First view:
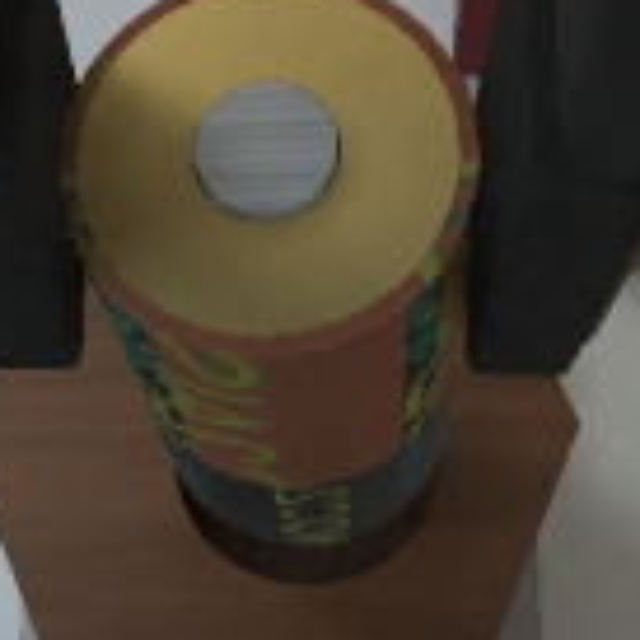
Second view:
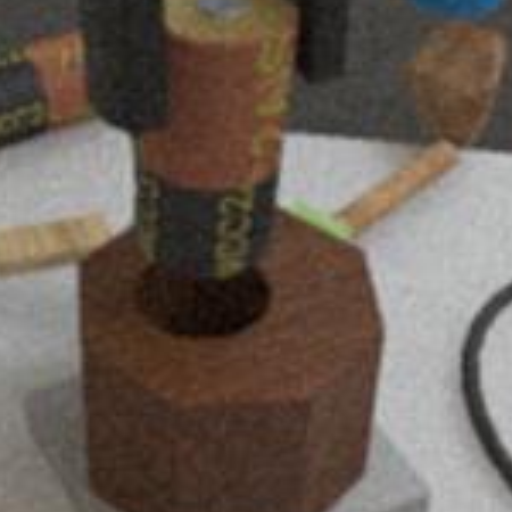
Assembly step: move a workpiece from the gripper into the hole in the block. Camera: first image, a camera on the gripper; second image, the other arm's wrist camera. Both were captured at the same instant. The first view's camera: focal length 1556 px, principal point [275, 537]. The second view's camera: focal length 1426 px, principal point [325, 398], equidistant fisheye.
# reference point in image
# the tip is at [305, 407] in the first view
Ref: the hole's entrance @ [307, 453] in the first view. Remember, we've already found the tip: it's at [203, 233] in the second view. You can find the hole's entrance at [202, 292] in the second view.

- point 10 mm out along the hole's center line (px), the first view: [306, 430]
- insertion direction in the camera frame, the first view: [0.03, 0.24, 0.97]
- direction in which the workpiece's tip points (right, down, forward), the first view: [0.07, 0.24, 0.97]
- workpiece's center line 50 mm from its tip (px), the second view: [217, 51]
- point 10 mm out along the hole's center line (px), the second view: [203, 261]
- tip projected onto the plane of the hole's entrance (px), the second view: [202, 292]
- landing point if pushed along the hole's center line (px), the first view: [307, 453]

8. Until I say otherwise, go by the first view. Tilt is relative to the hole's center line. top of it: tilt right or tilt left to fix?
right

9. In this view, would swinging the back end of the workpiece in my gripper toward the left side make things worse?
Yes

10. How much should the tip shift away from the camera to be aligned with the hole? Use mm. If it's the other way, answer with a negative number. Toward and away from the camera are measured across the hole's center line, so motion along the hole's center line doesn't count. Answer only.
0.0

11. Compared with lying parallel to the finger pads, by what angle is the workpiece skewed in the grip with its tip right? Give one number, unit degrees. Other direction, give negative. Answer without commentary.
4

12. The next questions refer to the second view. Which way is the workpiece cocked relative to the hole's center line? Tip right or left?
left

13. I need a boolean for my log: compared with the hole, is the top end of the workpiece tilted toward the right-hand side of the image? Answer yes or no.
yes
